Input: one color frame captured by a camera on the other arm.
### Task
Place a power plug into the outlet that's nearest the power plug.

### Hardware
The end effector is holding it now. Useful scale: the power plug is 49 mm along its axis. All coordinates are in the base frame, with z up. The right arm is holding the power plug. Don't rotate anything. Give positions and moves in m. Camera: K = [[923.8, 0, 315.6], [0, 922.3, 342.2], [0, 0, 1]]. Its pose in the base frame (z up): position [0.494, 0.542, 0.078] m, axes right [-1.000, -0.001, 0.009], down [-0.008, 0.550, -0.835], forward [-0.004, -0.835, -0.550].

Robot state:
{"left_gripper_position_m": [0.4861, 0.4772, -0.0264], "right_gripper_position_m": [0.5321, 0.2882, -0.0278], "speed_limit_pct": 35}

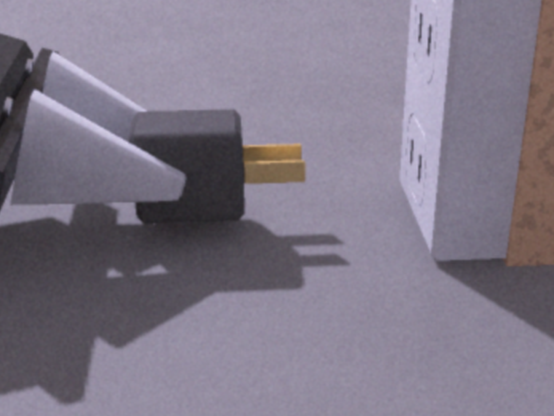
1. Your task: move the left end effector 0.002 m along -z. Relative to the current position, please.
[0.0000, 0.0000, -0.0020]
